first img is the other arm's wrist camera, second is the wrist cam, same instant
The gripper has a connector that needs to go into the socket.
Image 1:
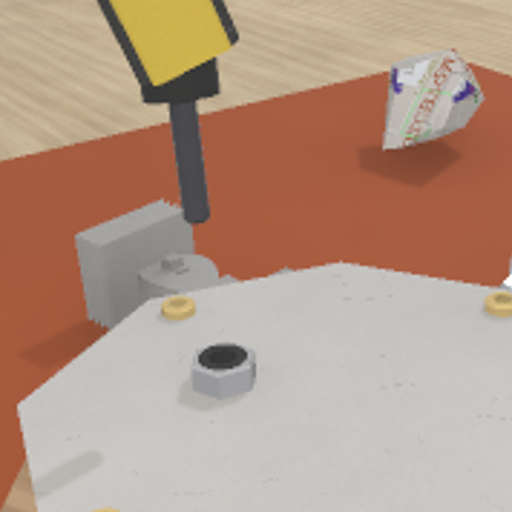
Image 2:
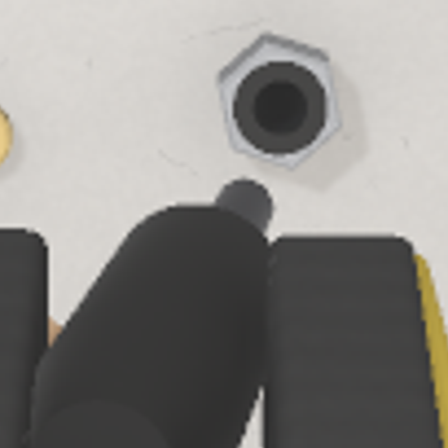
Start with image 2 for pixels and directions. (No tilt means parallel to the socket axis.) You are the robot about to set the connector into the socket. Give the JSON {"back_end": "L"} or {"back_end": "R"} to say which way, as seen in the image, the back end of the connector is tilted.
{"back_end": "L"}
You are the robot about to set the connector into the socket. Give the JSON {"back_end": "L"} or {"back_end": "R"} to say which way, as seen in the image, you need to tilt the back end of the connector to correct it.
{"back_end": "R"}
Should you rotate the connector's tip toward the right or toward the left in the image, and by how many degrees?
Toward the left, 10.5°
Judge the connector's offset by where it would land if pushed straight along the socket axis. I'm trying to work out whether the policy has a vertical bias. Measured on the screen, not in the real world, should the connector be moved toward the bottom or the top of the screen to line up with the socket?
Top
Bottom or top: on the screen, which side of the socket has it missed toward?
bottom
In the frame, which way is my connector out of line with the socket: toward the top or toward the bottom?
bottom
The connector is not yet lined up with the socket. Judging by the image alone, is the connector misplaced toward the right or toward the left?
Toward the left
